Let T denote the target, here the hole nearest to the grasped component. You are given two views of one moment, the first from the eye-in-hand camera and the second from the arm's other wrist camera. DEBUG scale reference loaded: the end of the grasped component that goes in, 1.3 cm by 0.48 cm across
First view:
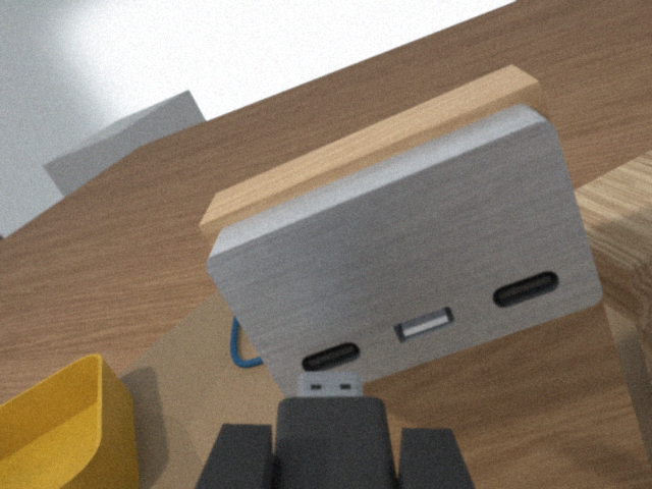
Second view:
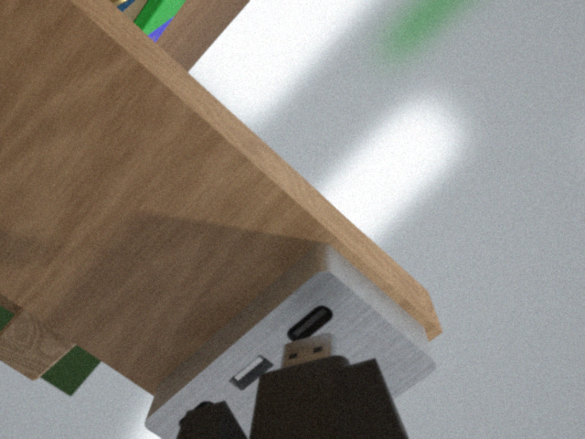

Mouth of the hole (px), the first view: (330, 358)
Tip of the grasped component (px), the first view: (329, 380)
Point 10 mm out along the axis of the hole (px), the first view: (329, 389)
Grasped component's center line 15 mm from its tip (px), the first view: (332, 433)
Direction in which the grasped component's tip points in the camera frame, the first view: [-0.02, -0.42, 0.91]
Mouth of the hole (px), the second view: (309, 324)
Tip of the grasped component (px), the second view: (310, 345)
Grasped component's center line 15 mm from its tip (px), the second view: (307, 395)
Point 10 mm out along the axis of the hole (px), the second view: (309, 352)
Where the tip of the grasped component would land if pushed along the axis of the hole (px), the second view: (310, 325)
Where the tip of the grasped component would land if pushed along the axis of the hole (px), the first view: (330, 357)
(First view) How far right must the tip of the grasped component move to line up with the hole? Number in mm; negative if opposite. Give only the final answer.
0.1
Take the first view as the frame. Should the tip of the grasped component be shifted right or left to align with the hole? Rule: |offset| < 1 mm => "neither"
neither
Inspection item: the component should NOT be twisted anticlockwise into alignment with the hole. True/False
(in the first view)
False
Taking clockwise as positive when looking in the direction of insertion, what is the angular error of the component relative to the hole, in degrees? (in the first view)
24.7°
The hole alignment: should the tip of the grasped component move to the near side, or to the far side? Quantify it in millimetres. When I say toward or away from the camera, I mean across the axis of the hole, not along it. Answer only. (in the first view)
0.1 mm to the far side
